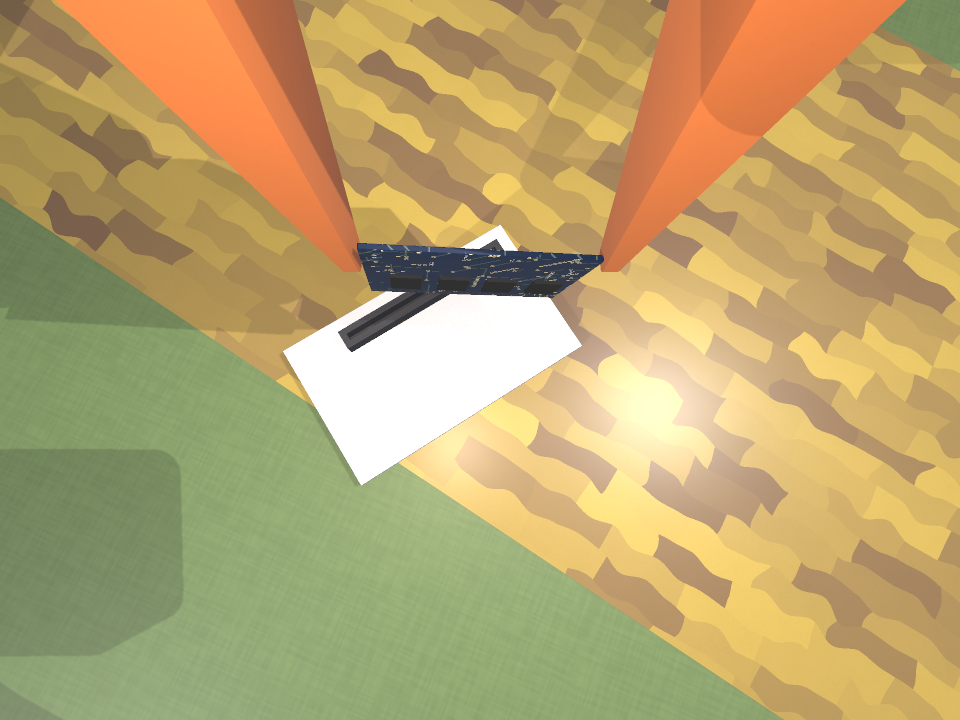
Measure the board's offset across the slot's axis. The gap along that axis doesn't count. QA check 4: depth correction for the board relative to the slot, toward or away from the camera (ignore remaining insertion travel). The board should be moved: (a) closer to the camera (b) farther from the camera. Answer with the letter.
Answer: b
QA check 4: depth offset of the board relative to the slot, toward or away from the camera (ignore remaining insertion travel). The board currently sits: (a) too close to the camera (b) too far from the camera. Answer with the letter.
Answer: a
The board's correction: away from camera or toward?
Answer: Away from the camera.
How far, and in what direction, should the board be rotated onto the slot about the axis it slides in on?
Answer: 32 degrees counterclockwise
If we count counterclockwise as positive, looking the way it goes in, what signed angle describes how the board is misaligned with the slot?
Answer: -32°
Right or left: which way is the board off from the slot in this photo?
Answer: It's off to the right.
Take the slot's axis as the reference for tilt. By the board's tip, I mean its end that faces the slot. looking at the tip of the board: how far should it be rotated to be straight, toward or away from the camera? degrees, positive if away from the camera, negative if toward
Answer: -6°
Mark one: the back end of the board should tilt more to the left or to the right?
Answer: left
